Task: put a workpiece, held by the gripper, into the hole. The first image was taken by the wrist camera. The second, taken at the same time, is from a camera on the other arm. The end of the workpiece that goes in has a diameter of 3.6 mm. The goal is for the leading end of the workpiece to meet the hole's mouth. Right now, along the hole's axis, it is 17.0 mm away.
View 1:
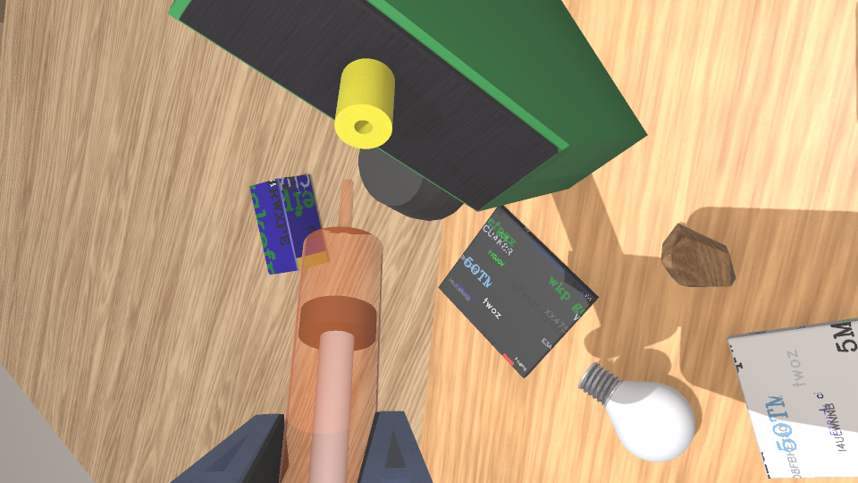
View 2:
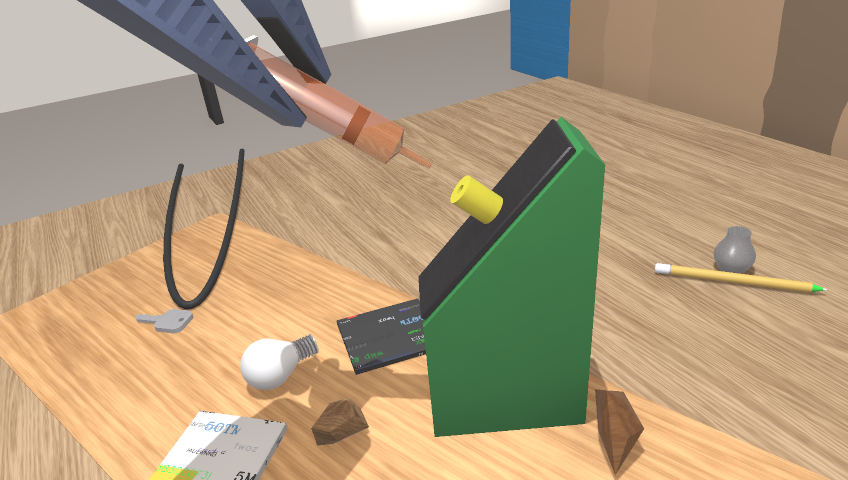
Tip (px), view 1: (348, 182)
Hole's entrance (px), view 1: (363, 127)
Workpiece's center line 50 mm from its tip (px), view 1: (334, 375)
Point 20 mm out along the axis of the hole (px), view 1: (357, 181)
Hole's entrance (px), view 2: (460, 189)
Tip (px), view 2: (430, 166)
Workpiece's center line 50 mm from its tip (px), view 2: (333, 112)
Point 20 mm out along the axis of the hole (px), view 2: (425, 166)
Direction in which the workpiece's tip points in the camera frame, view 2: [0.87, 0.46, 0.17]
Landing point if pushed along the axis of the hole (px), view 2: (459, 185)
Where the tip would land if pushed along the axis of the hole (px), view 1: (353, 137)
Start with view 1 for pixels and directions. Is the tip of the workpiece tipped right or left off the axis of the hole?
Left
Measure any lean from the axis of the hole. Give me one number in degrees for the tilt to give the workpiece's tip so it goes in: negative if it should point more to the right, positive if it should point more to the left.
-2°
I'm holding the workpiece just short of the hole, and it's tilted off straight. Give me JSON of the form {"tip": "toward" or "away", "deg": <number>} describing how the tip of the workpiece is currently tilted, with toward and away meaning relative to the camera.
{"tip": "toward", "deg": 9}
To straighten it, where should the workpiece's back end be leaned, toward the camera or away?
It should be leaned toward the camera.
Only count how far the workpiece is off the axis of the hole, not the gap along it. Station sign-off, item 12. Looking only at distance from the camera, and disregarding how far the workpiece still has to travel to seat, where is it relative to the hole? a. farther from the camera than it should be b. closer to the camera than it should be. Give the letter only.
a
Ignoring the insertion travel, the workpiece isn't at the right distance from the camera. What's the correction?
Bring it closer to the camera.
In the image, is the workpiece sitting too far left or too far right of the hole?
Left
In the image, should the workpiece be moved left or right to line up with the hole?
Right
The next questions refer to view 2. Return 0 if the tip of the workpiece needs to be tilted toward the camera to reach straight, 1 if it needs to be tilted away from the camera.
1
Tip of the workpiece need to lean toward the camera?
No
